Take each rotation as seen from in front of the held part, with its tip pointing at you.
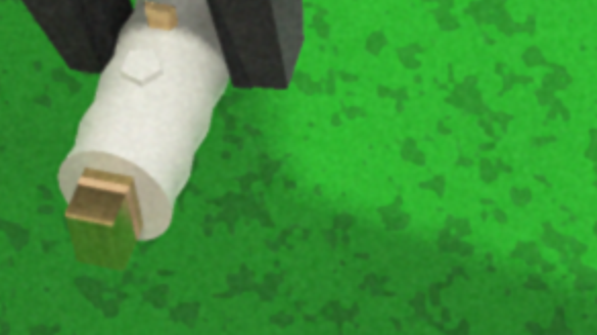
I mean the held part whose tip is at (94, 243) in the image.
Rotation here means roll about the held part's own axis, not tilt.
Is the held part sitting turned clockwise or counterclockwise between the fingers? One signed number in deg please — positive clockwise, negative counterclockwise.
5
